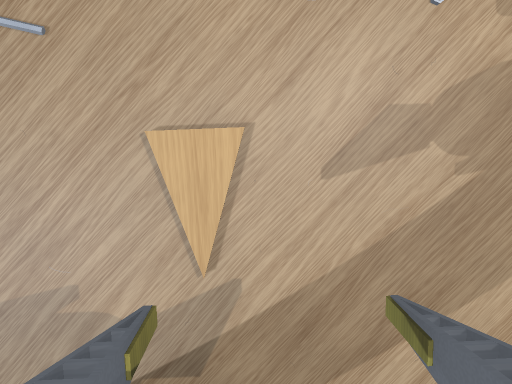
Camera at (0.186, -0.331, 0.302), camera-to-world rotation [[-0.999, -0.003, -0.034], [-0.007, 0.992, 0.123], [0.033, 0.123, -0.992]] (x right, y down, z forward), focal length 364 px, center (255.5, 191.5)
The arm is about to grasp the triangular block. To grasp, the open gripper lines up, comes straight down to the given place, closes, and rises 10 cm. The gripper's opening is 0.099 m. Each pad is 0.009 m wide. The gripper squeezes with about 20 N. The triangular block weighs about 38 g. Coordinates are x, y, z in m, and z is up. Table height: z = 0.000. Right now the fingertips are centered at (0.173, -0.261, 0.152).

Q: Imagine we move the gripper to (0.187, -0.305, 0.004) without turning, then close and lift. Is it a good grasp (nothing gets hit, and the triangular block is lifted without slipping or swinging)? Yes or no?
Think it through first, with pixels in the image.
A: Open fingertips: (181, 180) and (301, 176)
Their height above the table: 0.004 m
Way in: a finger hits the triangular block at (176, 175).
Answer: No
